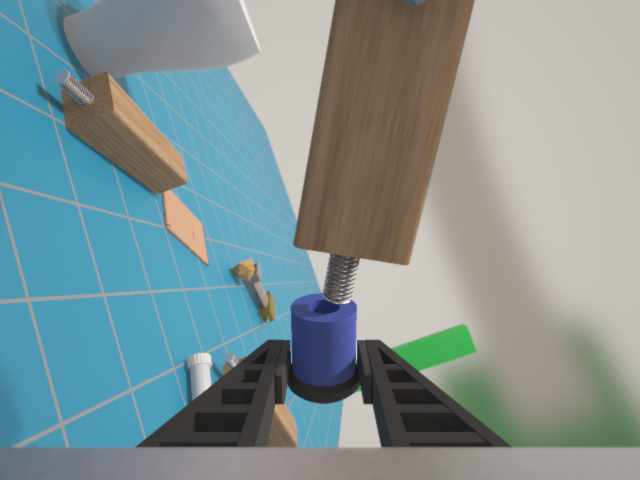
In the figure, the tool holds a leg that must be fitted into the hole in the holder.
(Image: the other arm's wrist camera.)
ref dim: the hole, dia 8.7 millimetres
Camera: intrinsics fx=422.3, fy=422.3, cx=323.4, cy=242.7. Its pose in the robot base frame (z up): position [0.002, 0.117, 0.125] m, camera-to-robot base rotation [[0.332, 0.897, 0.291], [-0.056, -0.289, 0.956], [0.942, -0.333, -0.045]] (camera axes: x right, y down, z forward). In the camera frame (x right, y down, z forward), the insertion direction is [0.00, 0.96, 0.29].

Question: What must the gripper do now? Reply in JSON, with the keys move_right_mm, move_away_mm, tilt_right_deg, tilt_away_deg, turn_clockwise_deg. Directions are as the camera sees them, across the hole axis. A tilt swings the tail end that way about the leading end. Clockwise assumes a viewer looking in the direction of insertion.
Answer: {"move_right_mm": -3.3, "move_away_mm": 1.5, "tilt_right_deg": -10, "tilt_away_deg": 5, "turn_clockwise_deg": 0}

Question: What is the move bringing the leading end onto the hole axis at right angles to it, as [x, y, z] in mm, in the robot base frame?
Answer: [-1.1, 1.7, -3.0]

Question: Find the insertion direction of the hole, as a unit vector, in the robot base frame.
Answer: [0.94, 0.00, -0.33]

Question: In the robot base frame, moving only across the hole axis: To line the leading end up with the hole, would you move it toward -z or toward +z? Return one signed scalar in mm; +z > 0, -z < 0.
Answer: -3.0

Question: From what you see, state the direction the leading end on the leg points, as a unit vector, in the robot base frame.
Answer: [0.87, 0.10, -0.48]
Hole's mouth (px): (323, 306)
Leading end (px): (336, 297)
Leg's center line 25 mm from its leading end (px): (355, 206)
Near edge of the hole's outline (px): (323, 313)
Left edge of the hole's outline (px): (307, 306)
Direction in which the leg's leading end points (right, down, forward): [-0.17, 0.91, 0.37]
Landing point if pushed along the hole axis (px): (336, 308)
